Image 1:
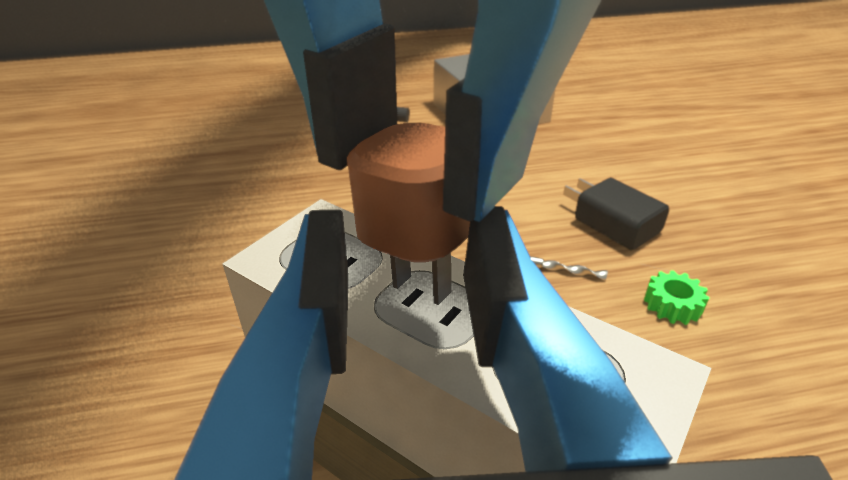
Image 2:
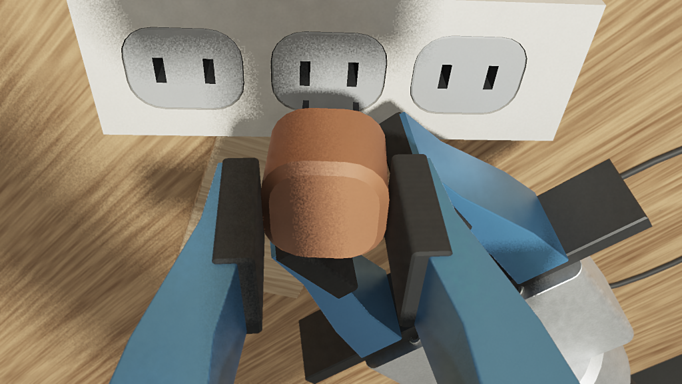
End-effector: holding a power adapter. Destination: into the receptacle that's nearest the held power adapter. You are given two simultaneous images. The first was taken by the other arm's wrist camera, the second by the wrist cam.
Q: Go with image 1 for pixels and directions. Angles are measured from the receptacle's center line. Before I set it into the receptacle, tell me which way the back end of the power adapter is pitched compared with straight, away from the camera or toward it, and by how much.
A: Away from the camera by 5°

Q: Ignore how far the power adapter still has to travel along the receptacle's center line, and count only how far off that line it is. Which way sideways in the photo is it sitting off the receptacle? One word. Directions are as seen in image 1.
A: left

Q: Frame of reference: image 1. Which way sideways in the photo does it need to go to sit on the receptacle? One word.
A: right

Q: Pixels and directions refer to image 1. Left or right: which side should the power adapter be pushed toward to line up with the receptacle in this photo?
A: right

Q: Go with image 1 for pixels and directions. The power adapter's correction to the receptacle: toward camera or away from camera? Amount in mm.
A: Away from camera, 4.1 mm.

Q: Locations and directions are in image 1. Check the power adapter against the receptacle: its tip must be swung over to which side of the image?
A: Left

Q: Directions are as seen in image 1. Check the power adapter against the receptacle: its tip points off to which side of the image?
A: Right

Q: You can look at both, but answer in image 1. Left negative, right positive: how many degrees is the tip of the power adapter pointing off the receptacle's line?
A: 2°
